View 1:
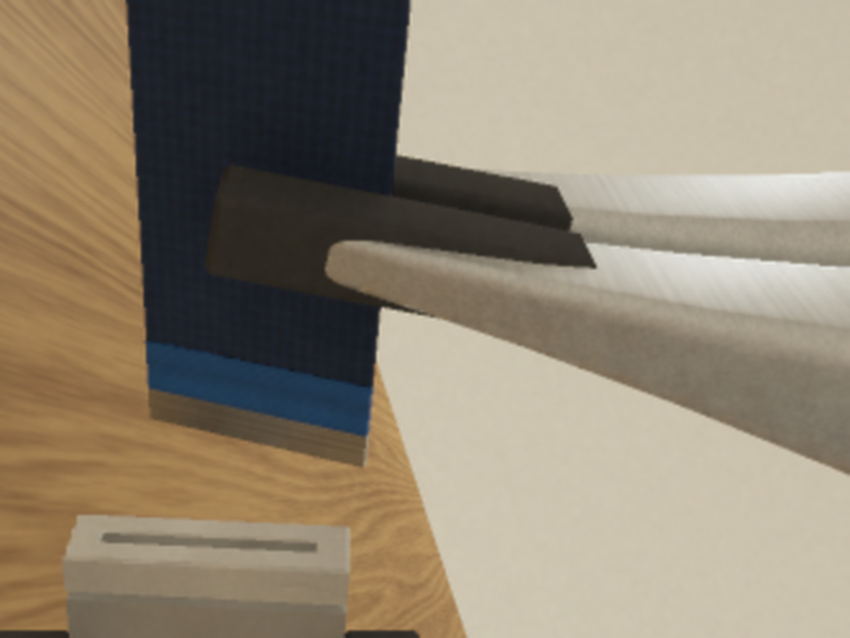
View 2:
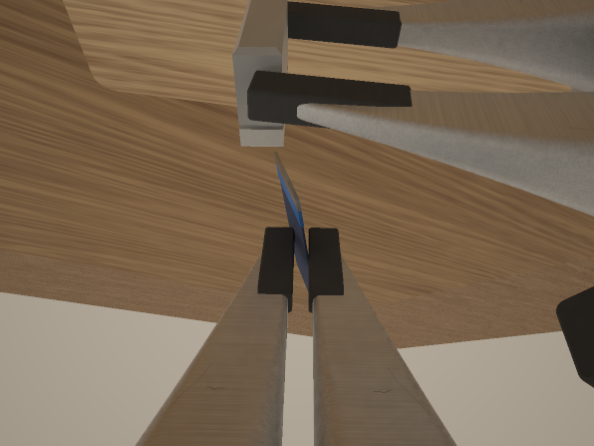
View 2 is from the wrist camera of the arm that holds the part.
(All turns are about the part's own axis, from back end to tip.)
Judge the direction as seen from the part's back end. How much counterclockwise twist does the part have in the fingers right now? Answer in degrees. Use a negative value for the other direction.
-17
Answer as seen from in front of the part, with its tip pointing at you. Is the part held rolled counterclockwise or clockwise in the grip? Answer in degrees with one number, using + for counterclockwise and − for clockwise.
17
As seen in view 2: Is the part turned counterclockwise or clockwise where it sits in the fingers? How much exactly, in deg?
counterclockwise, 17 degrees
